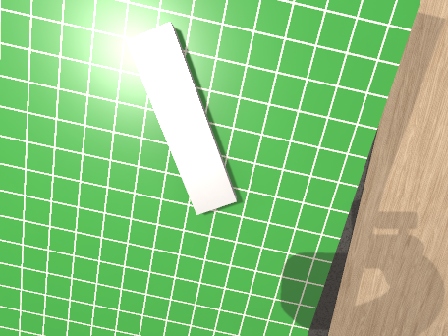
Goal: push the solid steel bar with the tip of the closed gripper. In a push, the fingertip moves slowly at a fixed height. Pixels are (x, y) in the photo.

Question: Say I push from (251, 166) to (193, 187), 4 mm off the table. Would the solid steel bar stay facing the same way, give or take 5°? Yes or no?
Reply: No
